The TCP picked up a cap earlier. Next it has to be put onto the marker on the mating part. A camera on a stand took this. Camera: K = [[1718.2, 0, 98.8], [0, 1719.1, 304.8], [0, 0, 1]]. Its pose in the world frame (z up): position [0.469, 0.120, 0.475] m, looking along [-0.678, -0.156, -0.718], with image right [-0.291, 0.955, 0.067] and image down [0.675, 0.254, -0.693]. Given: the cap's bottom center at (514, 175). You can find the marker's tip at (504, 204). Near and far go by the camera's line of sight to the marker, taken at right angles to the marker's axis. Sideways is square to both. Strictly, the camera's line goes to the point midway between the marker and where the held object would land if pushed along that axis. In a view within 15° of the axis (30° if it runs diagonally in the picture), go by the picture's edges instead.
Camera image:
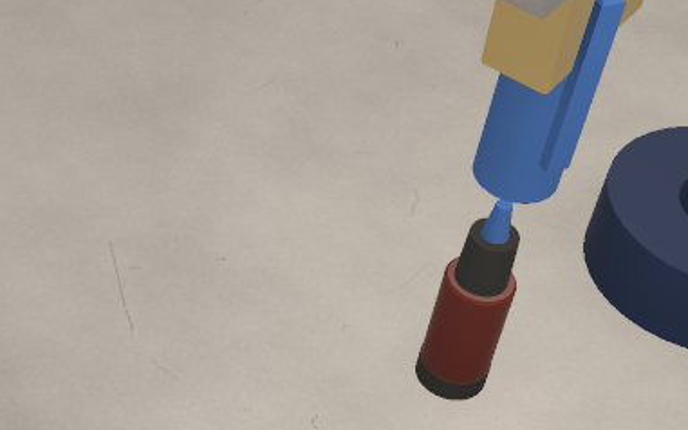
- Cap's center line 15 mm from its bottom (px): (534, 114)
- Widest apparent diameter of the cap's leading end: 87 px
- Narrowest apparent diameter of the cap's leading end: 54 px
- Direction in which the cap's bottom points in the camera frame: [-0.07, 0.69, 0.72]
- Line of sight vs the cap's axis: 51.0 deg

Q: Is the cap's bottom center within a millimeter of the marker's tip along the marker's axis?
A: No
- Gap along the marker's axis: 9.8 mm
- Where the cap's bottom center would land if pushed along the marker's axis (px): (502, 213)
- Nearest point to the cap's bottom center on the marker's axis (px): (516, 166)
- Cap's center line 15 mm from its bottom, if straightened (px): (534, 114)

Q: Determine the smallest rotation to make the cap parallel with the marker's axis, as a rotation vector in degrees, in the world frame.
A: [0, 0, 0]

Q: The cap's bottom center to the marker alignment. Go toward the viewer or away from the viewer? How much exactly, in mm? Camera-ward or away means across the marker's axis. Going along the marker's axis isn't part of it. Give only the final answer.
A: Away, 2.7 mm

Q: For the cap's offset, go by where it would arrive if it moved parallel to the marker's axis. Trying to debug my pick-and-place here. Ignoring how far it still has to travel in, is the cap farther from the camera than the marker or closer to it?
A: Closer

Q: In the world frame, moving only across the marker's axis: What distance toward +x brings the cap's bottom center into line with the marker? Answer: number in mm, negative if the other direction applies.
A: -2.7

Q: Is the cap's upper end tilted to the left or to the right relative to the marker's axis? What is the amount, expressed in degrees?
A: 0.0 deg

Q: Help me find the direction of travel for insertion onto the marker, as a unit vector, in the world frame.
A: [0.00, 0.00, -1.00]
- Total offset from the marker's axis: 2.7 mm
